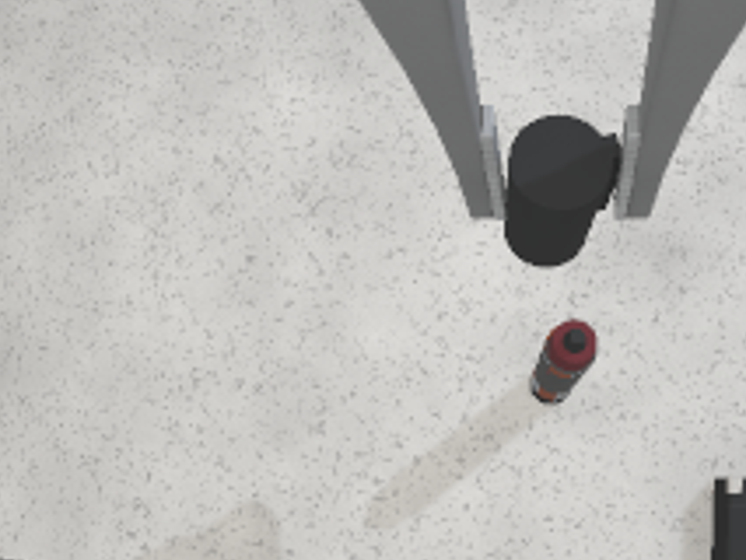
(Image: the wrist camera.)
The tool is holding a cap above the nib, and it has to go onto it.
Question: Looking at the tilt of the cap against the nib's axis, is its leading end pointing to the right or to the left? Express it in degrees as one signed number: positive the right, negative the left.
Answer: 0

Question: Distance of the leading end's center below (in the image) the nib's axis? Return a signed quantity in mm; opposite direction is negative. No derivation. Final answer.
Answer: -14

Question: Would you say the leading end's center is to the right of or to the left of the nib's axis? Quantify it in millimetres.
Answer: left, 9 mm

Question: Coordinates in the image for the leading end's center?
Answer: (545, 227)

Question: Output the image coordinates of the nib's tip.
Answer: (577, 336)

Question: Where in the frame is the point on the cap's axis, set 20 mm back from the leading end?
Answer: (554, 188)

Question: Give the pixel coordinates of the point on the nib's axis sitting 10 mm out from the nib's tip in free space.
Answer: (583, 326)

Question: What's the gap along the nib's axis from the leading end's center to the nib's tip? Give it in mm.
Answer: Unclear when looking along the axis: about 14 to 33 mm. A side view would help.

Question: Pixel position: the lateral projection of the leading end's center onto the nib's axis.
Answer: (596, 304)

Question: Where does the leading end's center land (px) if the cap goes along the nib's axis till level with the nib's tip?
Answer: (535, 271)
